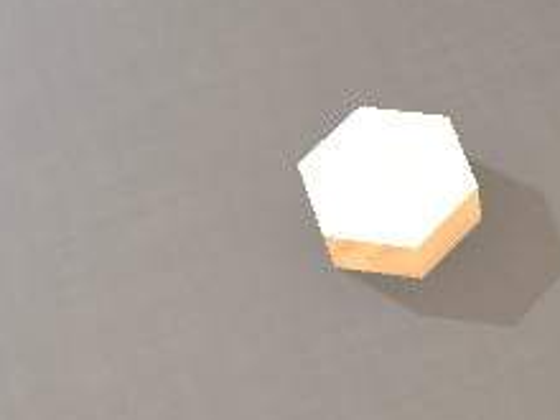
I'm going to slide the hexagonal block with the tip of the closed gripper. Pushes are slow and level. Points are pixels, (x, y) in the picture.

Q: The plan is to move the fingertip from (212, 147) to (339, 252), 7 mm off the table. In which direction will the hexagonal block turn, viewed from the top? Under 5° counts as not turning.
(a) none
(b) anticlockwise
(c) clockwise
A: b
